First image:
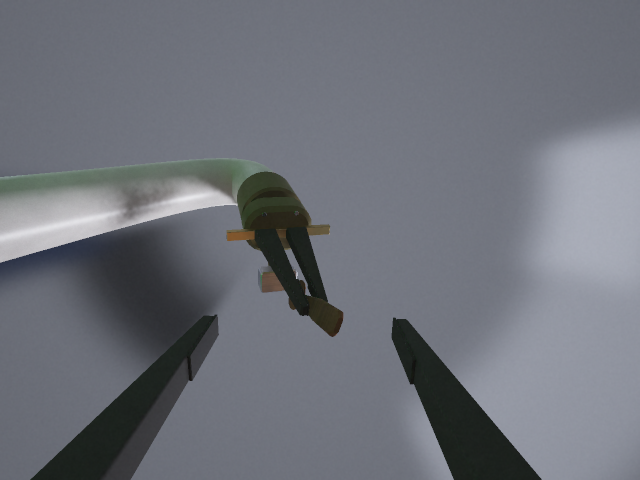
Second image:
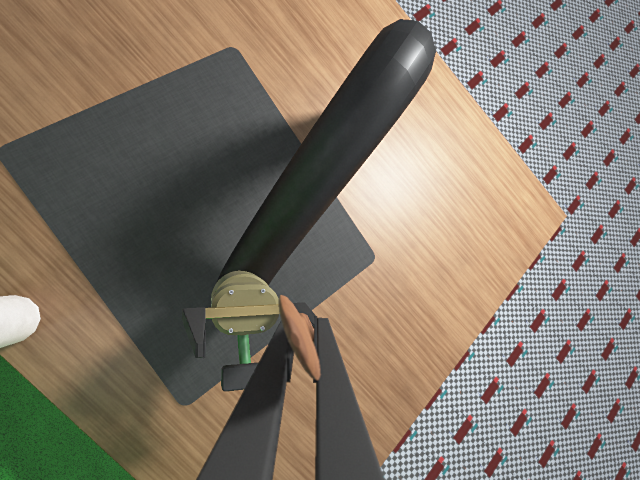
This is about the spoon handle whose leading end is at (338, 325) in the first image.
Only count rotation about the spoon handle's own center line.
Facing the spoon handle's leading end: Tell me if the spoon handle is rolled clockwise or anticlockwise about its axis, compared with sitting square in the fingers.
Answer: clockwise

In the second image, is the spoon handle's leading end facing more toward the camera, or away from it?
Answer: away

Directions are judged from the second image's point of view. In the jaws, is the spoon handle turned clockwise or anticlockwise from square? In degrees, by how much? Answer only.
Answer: anticlockwise, 26°
